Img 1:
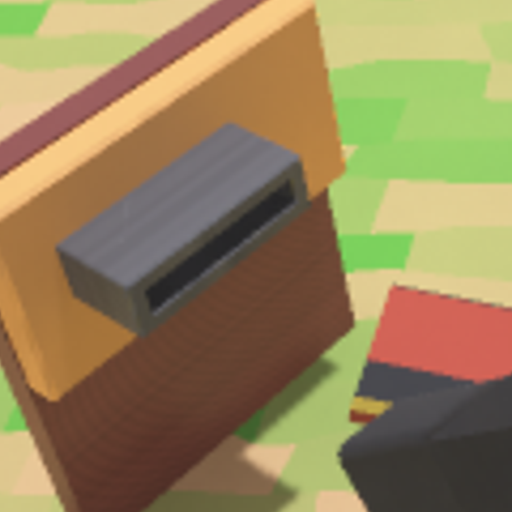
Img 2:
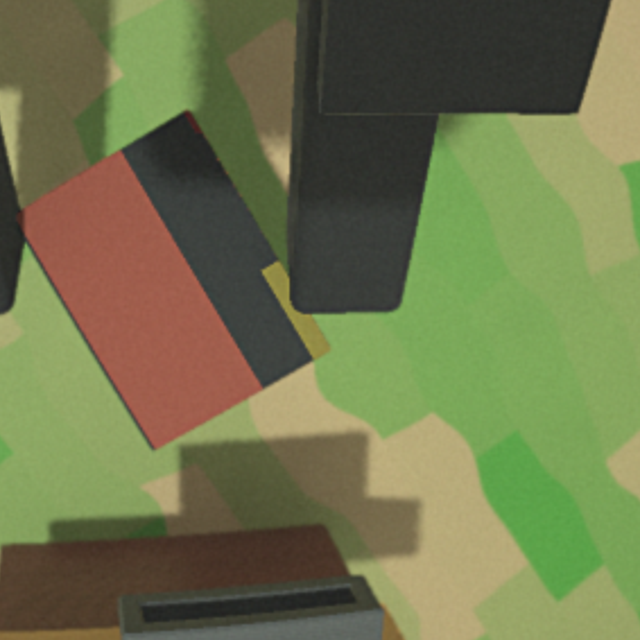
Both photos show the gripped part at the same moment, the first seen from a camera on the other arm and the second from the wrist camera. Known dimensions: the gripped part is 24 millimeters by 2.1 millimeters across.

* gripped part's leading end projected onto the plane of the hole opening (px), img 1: (233, 273)
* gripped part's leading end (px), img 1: (370, 349)
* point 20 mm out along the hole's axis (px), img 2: (249, 456)
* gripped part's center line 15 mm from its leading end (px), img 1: (489, 373)
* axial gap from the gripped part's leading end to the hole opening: 25 mm

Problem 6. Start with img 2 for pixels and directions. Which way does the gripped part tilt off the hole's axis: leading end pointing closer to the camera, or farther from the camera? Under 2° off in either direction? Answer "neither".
closer

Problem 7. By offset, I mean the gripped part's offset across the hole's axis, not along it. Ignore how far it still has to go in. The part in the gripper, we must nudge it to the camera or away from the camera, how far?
To the camera, 5 mm.

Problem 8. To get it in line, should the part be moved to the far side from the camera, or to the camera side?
To the camera side, 5 mm.
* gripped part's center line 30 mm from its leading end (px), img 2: (107, 177)
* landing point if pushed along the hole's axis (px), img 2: (242, 582)
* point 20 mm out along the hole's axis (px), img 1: (336, 304)

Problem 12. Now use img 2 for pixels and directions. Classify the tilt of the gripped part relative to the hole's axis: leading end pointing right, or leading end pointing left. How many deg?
right, 30.4°
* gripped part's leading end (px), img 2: (241, 400)
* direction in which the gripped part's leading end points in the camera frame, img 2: [0.51, 0.86, 0.02]
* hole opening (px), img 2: (249, 604)

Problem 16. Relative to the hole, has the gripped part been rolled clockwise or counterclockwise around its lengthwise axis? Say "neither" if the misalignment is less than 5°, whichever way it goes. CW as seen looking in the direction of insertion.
clockwise

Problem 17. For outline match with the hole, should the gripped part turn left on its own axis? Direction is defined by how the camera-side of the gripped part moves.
no
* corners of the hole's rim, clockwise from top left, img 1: (147, 291), (291, 180), (296, 202), (154, 313)
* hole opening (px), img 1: (224, 245)

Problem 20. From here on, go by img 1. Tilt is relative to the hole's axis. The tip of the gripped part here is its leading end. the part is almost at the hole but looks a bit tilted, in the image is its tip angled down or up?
its tip is angled down.
